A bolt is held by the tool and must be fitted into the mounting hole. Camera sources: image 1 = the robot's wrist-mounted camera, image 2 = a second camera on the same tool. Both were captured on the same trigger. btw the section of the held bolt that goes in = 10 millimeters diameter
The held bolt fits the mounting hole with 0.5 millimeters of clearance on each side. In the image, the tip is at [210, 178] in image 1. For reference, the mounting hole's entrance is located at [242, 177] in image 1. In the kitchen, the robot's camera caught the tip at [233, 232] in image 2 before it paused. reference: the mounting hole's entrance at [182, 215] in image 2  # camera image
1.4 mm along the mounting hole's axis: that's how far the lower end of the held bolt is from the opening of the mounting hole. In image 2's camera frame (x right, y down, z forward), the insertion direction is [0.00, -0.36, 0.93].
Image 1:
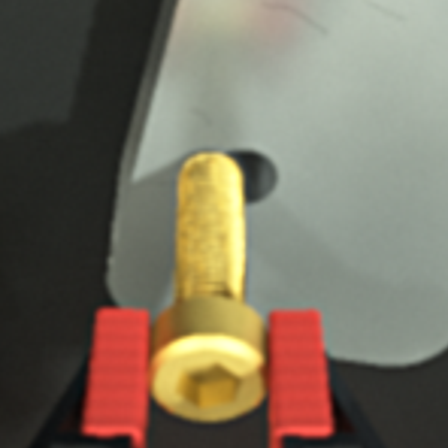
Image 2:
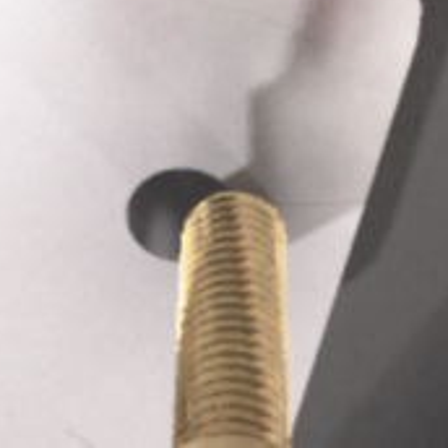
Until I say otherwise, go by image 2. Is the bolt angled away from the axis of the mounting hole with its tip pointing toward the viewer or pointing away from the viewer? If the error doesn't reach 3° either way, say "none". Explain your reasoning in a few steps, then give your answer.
Tip at [233, 232]
20 mm back along its center line: [231, 372]
If it were straight, that would be at [232, 371]
The difference has a component of 0.5 px away from the viewer
At about 9.3 px/mm, that's 0.5 / 9.3 = 0.1 mm
Its tail end leans asin(0.1 / 20) = 0° that way
So: none
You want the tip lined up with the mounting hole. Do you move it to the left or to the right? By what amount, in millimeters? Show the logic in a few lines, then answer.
Tip at [233, 232], mounting hole at [182, 215]
Gap along the axis ≈ 1.4 mm
Pushed straight in, it lands at [233, 223]
Its miss has a component of 51.8 px to the right
Scale that way ≈ 10.24 px/mm
Offset = 51.8 / 10.24 = 5.1 mm
So: 5.1 mm left
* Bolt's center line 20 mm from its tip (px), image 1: [209, 259]
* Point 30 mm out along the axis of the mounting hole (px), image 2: [171, 433]
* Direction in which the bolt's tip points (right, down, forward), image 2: [0.00, -0.37, 0.93]
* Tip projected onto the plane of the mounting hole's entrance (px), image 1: [210, 172]
